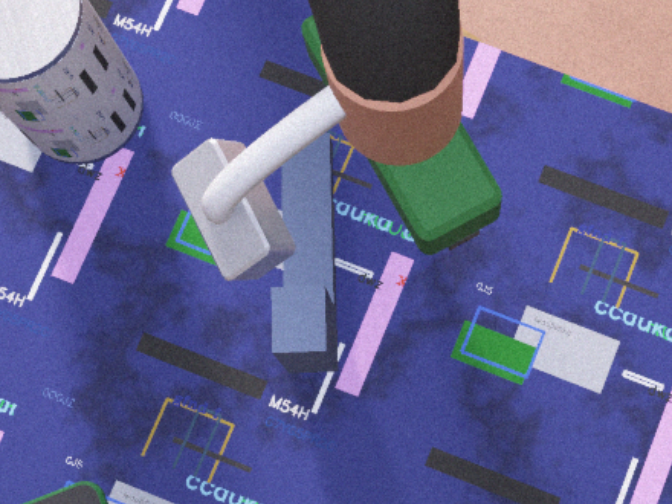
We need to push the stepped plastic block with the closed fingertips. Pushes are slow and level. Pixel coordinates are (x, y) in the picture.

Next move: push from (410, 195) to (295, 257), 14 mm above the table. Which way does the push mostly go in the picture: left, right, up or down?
left

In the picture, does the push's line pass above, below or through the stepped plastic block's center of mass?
Above it

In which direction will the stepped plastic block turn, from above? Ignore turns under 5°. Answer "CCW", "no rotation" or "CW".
CCW
